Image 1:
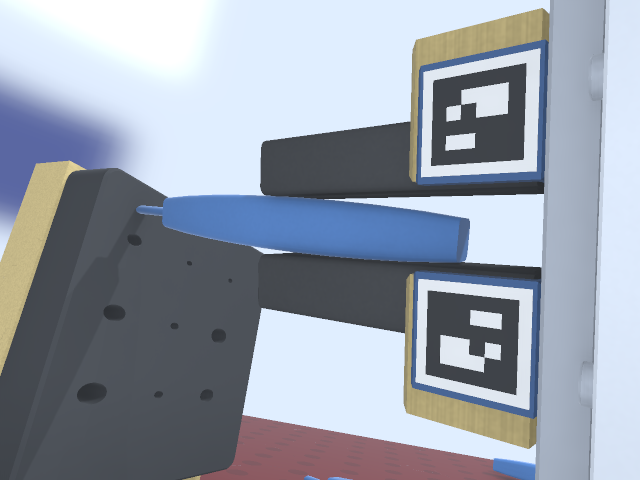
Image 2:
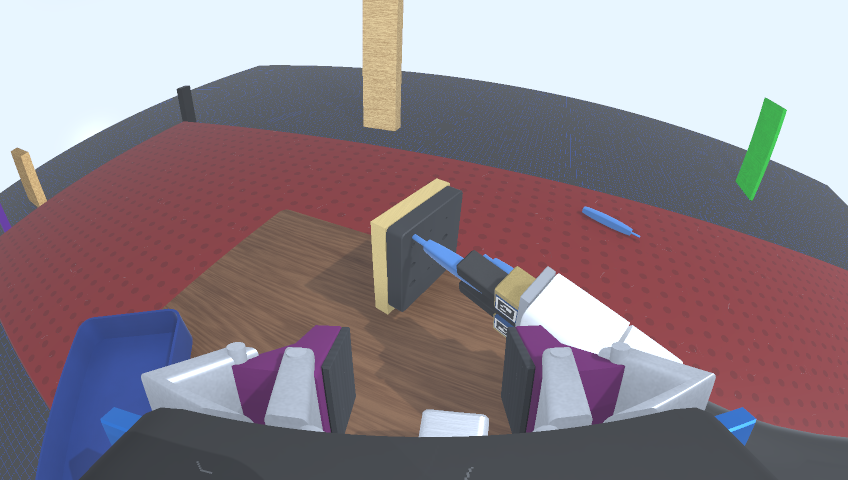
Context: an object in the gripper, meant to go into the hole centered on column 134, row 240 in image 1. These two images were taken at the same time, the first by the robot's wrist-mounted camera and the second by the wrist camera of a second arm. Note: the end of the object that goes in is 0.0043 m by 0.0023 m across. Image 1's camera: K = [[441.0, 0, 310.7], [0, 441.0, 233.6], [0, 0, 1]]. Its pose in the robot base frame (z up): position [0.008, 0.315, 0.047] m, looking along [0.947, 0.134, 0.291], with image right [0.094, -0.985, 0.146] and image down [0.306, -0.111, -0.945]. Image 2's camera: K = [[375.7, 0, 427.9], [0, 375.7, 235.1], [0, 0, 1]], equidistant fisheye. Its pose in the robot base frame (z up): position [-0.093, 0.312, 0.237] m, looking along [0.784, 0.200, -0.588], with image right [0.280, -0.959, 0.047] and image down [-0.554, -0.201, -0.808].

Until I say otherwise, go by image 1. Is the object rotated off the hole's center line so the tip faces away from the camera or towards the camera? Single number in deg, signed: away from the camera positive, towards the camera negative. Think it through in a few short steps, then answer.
If it were straight, the object would be seen about 44° from end-on
It's seen about 37° from end-on
Its rear end leans 44 - 37 = 7° towards the camera, so its tip points away from the camera
Answer: +7
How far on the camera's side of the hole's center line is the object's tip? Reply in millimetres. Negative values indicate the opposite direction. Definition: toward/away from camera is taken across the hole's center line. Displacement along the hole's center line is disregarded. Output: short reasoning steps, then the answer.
Image 1: tip at (142, 209), hole at (134, 240)
Image 2: tip at (413, 236), hole at (413, 244)
Let g be the gap along the axis, d the offset away from image 1's camera, and s the offset downward in image 1
s ≈ -8.0 mm
In image 1 it looks 1.7 mm out along the axis: 0.69 g + 0.73 d + 0.03 s = 1.7
In image 2 it looks -5.7 mm across the axis (down is positive): -0.89 d + 0.45 s = -5.7
Solving: g = 0.3 mm, d = 2.4 mm
Answer: -2.4
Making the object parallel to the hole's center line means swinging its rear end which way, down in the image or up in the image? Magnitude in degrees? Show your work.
Tip at (142, 209)
50 mm back along its center line: (298, 224)
If it were straight, that would be at (314, 206)
The difference has a component of 18.4 px down in the image
At about 4.74 px/mm, that's 18.4 / 4.74 = 3.9 mm
Its rear end leans asin(3.9 / 50) = 4° that way, so its tip points up in the image
Answer: Up, 4 degrees
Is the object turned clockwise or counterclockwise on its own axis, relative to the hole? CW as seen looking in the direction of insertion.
Counterclockwise
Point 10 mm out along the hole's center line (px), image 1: (164, 240)
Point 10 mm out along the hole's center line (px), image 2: (424, 250)
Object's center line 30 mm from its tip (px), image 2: (446, 258)
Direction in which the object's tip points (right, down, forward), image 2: [-0.76, -0.50, 0.43]
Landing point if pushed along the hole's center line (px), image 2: (413, 235)
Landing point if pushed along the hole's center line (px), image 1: (141, 209)
